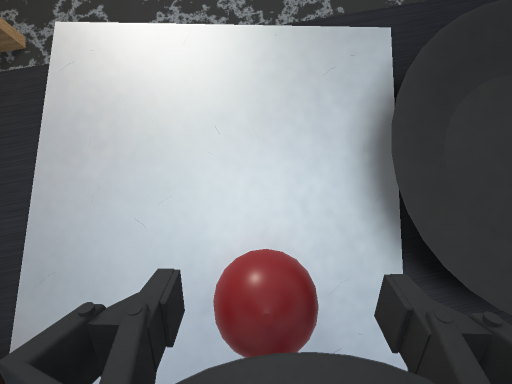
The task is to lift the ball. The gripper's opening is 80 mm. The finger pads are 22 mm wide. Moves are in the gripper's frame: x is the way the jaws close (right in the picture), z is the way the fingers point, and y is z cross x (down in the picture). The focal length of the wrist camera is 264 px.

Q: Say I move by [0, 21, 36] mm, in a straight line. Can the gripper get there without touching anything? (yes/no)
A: yes
